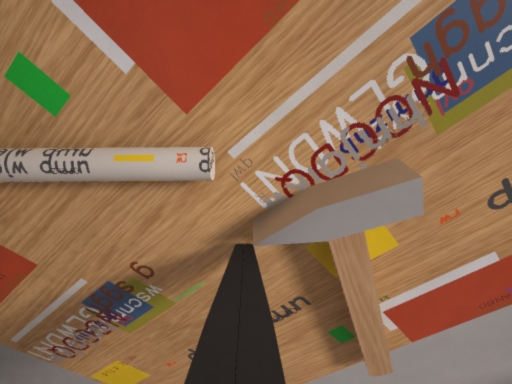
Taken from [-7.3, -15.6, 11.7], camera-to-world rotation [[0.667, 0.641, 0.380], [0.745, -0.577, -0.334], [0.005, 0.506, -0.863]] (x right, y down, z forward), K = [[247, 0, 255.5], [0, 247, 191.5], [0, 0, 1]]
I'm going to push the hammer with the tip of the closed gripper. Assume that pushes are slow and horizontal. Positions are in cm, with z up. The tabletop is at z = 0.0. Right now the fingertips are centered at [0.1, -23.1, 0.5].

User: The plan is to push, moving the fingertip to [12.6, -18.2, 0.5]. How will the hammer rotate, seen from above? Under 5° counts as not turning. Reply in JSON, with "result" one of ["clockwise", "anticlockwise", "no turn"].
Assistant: {"result": "anticlockwise"}

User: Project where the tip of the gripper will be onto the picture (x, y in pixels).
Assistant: [409, 308]

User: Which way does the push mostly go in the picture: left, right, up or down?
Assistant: right

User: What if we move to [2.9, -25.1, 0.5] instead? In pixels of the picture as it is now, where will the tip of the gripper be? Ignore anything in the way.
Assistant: [251, 285]
